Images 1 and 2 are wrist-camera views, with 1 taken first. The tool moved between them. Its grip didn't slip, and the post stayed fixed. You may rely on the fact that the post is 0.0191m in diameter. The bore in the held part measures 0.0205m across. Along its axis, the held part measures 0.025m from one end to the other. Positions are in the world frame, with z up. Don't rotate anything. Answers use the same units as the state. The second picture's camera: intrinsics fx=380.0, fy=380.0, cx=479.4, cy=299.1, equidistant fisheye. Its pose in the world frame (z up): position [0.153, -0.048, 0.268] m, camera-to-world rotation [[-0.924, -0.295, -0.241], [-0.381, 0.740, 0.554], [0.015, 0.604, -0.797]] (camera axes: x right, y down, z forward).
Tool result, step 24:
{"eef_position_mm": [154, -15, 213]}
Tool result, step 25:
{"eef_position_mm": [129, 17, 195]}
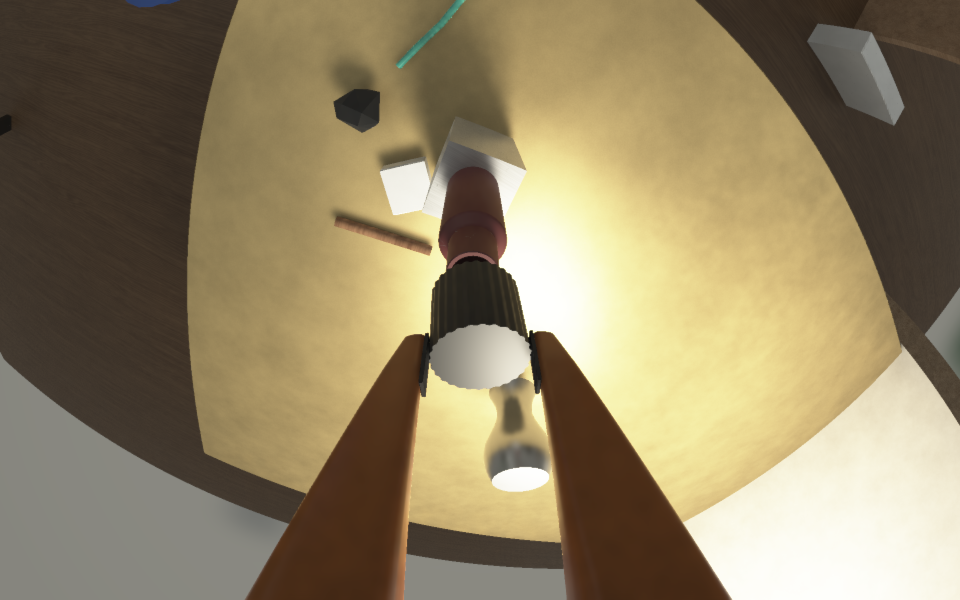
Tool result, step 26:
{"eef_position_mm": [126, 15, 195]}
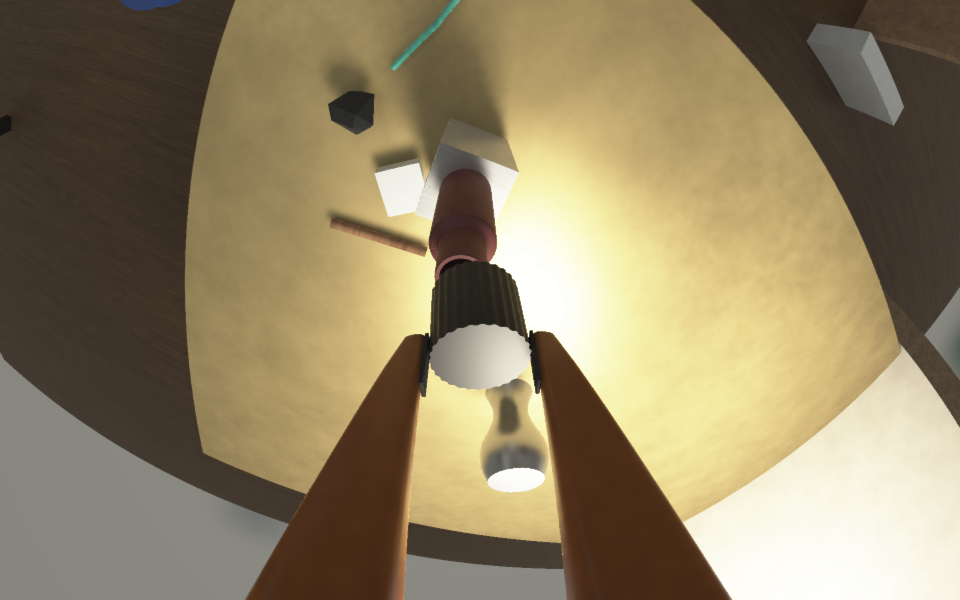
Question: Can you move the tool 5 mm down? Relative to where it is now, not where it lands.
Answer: [0, 0, -5]
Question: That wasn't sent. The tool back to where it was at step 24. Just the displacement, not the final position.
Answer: [28, -30, 18]
